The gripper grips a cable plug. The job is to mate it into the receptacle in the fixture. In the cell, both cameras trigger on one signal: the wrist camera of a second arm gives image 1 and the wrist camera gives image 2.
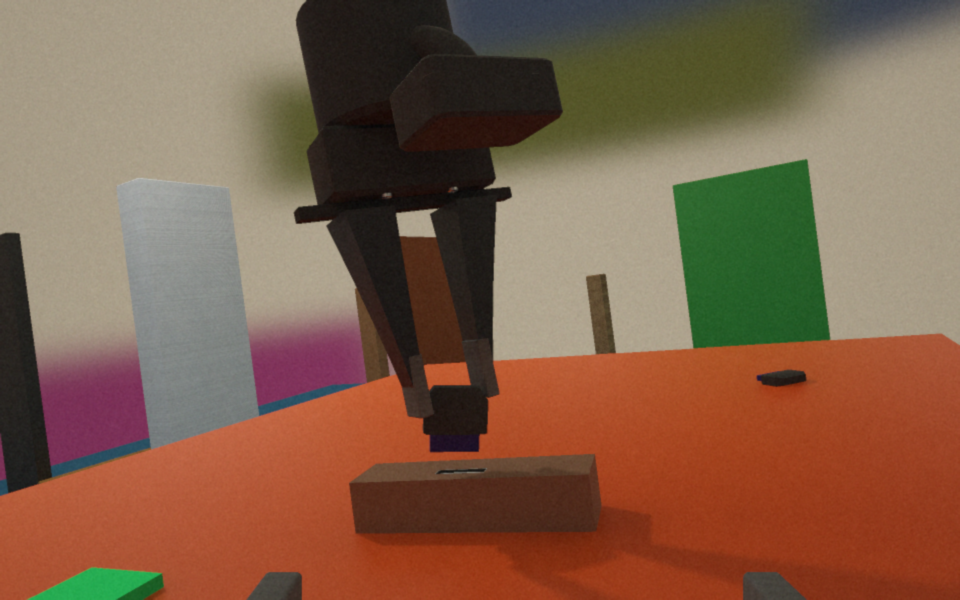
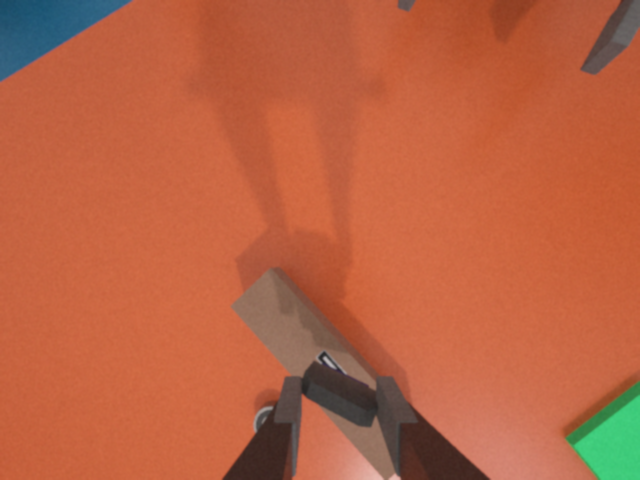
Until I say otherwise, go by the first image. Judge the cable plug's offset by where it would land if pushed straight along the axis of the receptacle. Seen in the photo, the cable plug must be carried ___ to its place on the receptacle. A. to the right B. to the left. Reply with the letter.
A

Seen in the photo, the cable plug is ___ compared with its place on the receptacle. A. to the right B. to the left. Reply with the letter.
B

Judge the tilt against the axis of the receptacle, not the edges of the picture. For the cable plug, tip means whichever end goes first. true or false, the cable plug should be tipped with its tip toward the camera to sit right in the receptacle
true

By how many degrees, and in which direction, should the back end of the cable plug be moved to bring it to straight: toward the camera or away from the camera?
2°, away from the camera

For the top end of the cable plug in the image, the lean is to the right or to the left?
right

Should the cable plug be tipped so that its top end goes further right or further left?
left

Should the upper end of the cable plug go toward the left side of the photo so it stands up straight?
Yes

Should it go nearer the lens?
No

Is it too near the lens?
Yes
